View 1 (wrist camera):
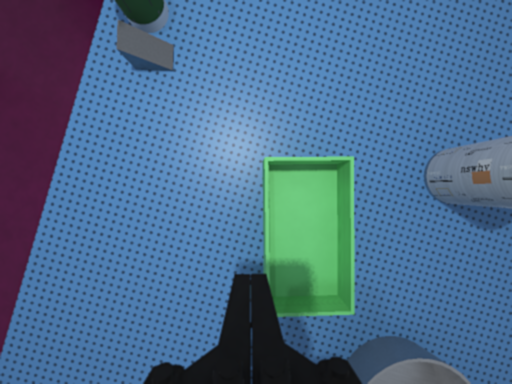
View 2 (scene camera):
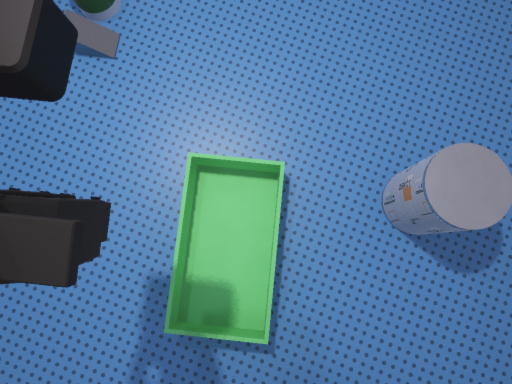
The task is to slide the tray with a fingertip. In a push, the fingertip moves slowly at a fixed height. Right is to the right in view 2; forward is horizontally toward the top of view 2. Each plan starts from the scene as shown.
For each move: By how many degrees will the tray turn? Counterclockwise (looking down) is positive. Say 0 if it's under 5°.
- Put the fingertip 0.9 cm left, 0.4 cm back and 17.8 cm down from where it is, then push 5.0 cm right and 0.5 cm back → 0
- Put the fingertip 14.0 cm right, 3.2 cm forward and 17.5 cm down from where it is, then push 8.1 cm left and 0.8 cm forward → 35
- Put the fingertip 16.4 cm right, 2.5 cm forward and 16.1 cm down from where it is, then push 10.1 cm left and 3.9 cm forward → 33
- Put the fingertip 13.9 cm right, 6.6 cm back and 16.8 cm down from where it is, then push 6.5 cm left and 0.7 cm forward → -21
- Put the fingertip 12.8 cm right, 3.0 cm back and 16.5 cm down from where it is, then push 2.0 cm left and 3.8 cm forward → 11
